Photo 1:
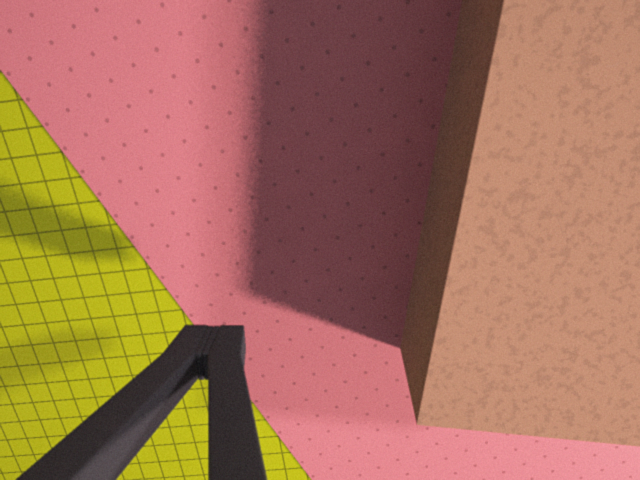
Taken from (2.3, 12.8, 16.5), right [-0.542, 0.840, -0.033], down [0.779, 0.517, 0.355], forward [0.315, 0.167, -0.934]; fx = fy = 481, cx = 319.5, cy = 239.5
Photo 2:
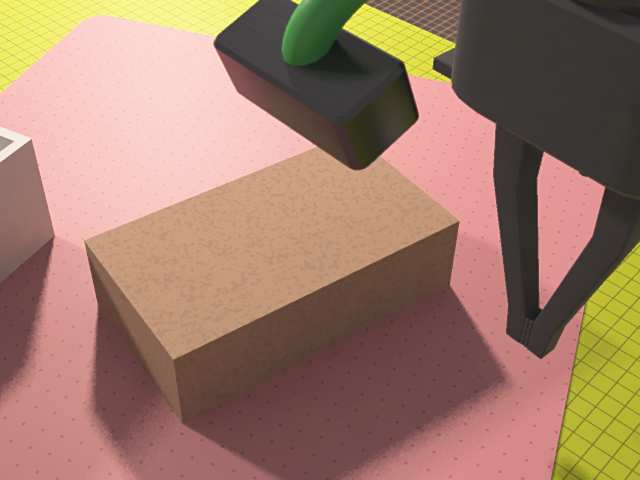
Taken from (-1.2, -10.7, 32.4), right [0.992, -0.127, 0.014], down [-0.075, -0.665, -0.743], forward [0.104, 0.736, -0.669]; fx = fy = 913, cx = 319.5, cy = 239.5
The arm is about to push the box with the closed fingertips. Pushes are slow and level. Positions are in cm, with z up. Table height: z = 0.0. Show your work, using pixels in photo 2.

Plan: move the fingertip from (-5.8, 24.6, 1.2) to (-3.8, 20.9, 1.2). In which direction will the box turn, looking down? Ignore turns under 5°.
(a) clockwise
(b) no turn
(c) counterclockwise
Center of mass: (275, 263)
Path: (133, 242) to (172, 290)
Looking along the push, its line passes 4.6 cm right of the center of mass.
Pushing on the right turns it counterclockwise.
Answer: c
